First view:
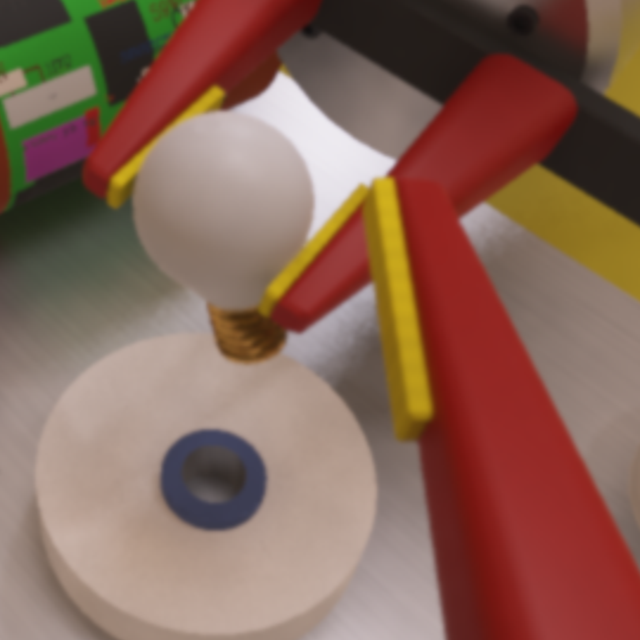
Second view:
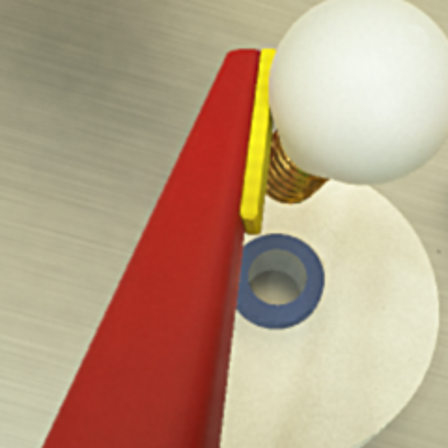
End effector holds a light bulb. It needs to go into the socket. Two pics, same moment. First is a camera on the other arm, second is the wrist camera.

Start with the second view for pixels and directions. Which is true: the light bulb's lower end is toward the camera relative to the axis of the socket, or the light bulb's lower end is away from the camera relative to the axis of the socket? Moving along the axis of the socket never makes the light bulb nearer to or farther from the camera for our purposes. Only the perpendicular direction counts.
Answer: Toward
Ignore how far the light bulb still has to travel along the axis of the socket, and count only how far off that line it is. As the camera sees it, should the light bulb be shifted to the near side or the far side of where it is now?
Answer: the far side
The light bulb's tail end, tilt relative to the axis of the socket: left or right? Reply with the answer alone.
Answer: Right
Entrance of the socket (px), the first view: (214, 473)
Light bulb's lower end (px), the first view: (252, 341)
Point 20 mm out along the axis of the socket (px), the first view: (222, 418)
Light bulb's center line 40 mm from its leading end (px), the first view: (207, 129)
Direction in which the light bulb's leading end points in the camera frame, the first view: [0.23, 0.77, 0.59]
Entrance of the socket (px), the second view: (277, 276)
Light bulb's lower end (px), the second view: (284, 173)
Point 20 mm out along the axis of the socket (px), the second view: (286, 237)
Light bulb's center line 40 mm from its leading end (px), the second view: (413, 38)
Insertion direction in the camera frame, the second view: [-0.18, 0.55, 0.82]
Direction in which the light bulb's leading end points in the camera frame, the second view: [-0.48, 0.47, 0.74]
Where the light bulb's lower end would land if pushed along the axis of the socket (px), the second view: (264, 276)
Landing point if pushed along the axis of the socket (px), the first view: (227, 480)
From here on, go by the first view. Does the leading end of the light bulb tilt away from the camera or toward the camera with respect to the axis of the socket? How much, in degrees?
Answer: Toward, 9°
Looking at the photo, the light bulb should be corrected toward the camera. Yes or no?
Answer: No
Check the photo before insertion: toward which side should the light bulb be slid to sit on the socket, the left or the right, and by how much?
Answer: The left, 2.8 mm
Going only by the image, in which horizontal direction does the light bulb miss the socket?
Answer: Rightward
